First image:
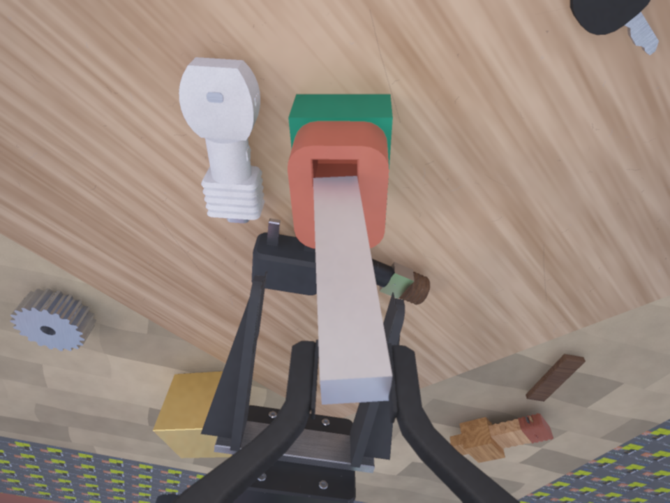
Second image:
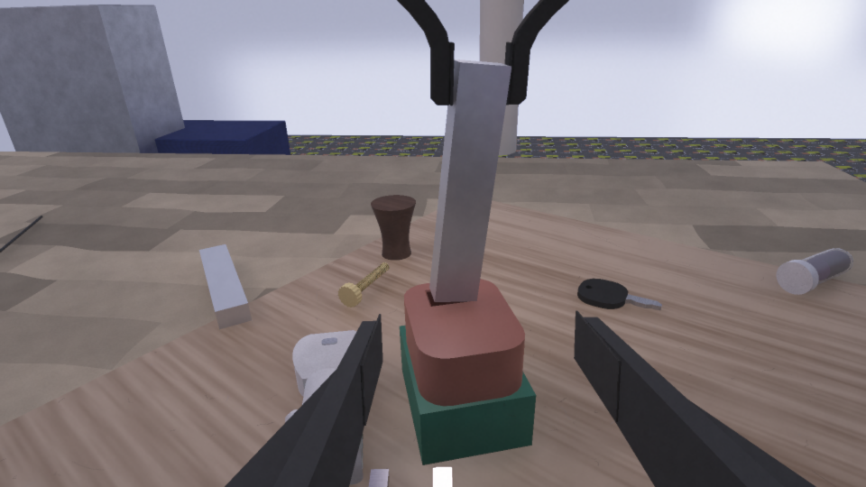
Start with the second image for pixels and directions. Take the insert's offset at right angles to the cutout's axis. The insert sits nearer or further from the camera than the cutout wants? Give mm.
Nearer, 5.0 mm.

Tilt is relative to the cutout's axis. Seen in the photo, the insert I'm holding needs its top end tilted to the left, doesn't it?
Yes

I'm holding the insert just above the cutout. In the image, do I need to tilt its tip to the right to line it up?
Yes

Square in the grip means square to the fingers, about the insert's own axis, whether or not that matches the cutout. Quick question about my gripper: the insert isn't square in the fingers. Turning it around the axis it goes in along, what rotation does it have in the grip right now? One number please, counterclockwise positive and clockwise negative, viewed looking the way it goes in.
4°

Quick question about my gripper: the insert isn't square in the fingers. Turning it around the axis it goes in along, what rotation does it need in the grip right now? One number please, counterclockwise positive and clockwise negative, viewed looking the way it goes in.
-4°

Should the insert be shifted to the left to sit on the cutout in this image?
Yes

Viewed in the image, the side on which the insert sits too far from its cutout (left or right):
Right
